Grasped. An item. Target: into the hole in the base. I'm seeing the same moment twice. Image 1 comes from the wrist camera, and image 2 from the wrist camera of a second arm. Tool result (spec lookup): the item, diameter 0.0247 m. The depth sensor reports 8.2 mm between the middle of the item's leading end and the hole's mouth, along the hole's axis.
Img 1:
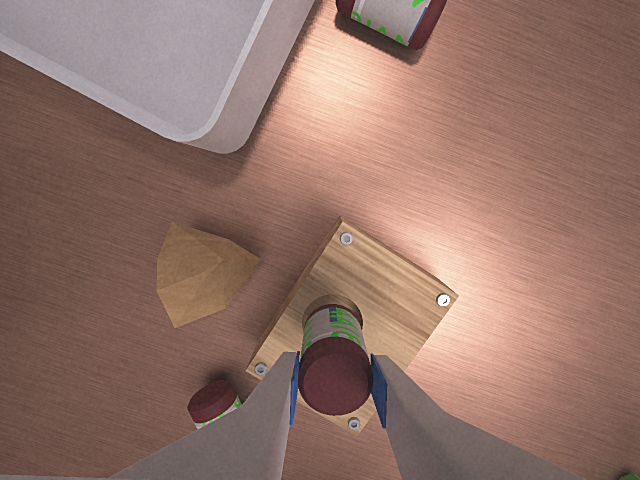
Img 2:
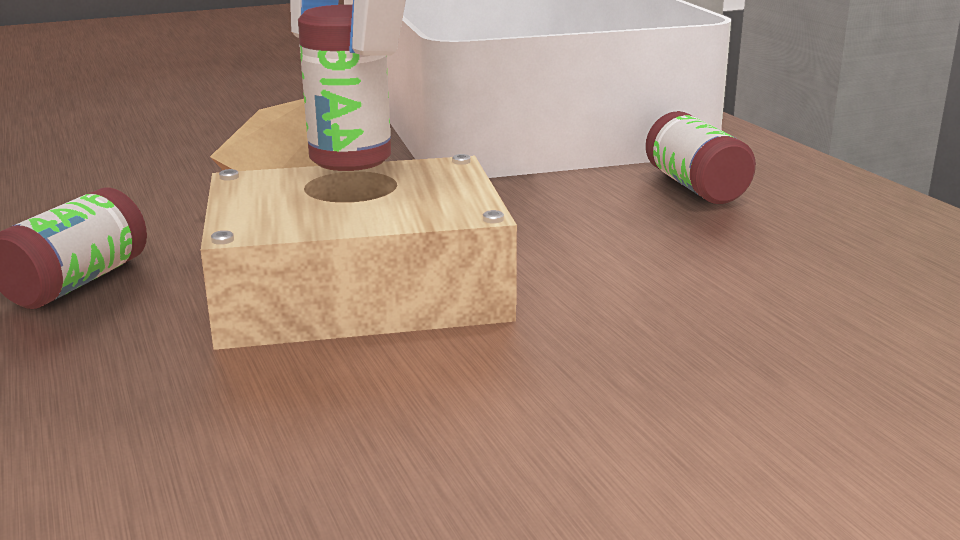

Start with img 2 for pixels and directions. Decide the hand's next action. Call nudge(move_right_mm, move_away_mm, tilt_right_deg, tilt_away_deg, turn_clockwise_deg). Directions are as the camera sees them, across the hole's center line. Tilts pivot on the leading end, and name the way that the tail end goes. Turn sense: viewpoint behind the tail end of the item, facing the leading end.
nudge(-0.4, -0.7, 0, 0, 0)
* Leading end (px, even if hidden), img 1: (332, 329)
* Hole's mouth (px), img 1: (332, 323)
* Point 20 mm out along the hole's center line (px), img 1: (333, 342)
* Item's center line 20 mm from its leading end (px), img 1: (333, 349)
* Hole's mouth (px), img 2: (350, 186)
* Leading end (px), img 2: (350, 160)
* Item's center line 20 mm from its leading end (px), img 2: (346, 95)
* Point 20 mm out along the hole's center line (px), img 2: (346, 122)
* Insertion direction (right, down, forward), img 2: [0.01, 0.91, 0.41]
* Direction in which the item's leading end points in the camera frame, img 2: [0.01, 0.91, 0.41]
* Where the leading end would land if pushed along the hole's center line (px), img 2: (352, 185)
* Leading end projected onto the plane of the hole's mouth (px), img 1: (331, 322)

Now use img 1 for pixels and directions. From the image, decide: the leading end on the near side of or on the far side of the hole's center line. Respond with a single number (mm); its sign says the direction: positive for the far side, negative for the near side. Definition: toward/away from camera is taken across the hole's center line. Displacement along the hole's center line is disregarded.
-0.8

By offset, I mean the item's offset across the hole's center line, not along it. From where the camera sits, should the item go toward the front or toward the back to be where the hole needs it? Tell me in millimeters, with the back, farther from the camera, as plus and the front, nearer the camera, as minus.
+0.8 mm
